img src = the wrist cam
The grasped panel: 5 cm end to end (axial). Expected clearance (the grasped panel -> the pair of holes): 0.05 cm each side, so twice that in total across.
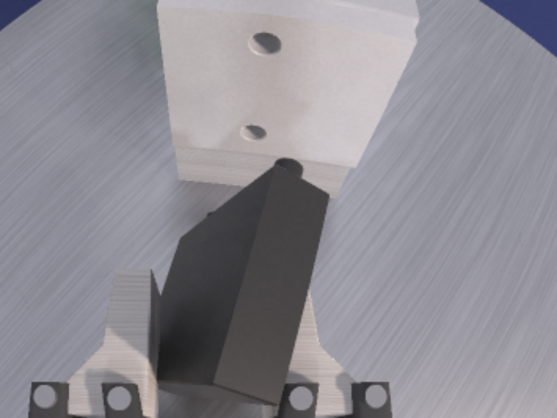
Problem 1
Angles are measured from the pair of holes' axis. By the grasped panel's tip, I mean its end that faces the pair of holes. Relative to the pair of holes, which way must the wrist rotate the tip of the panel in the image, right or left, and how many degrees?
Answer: Left, 10 degrees
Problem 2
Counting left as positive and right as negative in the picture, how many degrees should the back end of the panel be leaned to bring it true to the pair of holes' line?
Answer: -10°
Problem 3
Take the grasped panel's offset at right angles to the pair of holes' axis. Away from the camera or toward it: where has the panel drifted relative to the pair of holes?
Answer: Away from it
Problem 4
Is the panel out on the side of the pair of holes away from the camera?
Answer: Yes
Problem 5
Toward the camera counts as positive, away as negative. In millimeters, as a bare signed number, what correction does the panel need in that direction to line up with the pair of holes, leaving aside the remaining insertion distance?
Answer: 3.3
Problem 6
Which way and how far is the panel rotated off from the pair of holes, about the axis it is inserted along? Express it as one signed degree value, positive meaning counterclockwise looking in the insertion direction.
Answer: -24°
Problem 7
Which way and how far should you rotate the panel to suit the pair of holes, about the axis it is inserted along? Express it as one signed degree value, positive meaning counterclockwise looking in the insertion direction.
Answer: +24°
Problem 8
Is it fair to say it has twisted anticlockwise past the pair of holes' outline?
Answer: No
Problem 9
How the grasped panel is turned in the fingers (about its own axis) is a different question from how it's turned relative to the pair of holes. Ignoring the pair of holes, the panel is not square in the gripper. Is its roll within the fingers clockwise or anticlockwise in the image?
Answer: Clockwise
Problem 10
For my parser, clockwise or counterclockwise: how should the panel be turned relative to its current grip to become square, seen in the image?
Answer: counterclockwise
